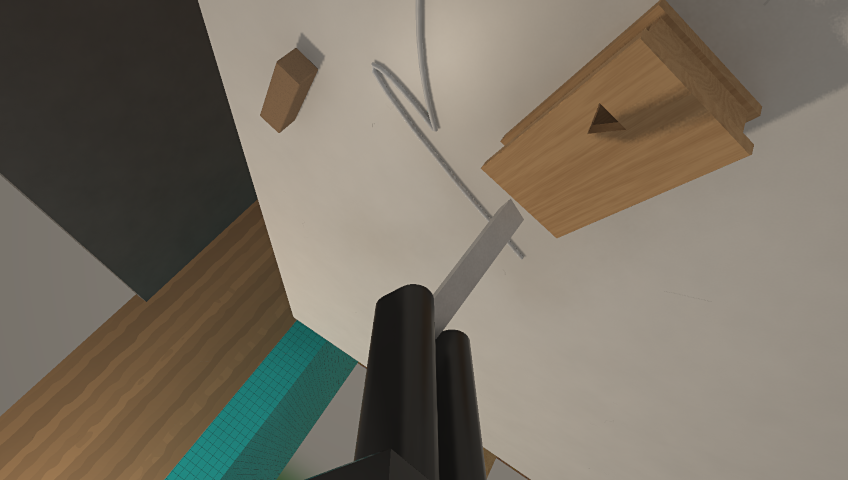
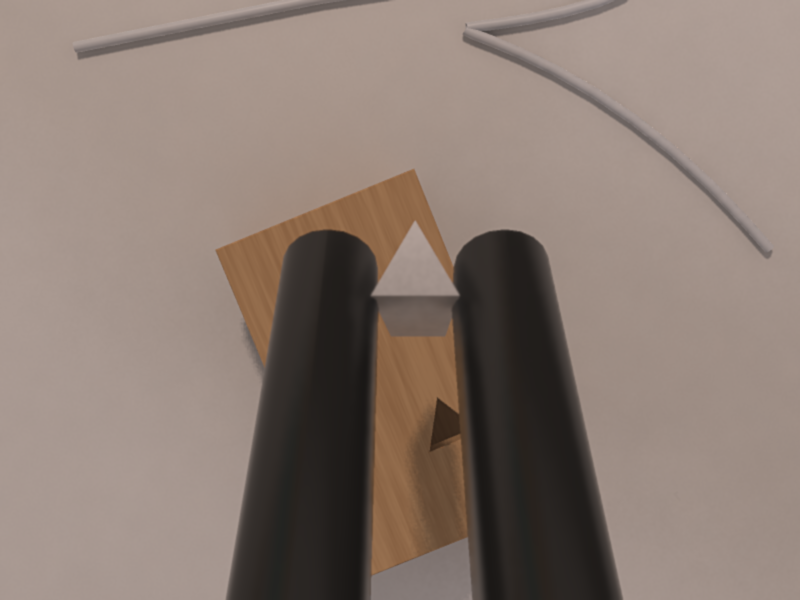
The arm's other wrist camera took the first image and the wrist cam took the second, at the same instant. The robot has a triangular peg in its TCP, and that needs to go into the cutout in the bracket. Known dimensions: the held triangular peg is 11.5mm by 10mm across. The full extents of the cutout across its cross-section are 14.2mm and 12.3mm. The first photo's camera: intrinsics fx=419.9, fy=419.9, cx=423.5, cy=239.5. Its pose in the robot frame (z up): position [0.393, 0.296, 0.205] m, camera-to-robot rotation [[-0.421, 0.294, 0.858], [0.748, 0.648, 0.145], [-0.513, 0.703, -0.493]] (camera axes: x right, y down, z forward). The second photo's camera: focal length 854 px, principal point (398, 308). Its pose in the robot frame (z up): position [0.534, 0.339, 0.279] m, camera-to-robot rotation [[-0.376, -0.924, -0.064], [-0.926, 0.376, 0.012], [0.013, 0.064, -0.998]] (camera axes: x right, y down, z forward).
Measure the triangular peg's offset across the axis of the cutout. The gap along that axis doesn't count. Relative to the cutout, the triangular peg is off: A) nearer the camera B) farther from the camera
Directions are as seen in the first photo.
B
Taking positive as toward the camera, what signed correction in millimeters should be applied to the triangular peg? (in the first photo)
+28 mm
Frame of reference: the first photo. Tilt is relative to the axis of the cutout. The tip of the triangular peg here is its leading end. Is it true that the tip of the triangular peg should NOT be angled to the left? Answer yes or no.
no
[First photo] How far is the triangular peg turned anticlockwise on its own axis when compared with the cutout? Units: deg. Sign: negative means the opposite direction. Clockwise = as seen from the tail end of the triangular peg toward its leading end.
-22
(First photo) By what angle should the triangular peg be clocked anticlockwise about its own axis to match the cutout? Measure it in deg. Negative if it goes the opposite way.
22
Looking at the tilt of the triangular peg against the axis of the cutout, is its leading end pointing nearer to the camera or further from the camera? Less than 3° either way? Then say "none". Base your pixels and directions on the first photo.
Nearer
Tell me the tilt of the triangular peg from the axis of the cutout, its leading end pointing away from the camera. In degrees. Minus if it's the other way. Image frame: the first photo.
-9
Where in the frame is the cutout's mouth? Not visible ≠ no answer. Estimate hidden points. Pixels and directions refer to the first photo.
(604, 122)
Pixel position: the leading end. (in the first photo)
(511, 208)
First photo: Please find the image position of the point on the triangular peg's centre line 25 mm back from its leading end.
(476, 255)
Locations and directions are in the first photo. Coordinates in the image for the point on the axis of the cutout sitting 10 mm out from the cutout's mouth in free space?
(595, 138)
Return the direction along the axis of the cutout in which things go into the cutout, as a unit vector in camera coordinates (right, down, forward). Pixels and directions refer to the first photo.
[0.51, -0.70, 0.49]
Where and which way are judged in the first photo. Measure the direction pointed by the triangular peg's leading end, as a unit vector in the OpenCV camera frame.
[0.60, -0.73, 0.34]
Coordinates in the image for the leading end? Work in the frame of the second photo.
(418, 321)
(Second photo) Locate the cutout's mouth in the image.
(449, 427)
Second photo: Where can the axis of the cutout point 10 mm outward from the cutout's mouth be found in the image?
(452, 435)
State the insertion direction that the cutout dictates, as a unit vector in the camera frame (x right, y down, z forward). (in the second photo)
[-0.01, -0.06, 1.00]
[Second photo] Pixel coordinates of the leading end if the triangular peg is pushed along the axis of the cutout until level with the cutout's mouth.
(413, 310)
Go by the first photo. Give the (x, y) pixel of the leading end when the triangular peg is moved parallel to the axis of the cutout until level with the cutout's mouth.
(543, 156)
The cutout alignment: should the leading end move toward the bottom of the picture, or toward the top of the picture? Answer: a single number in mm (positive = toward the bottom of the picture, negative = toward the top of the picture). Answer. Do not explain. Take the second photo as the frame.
30
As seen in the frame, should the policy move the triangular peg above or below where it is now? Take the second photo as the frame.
Below
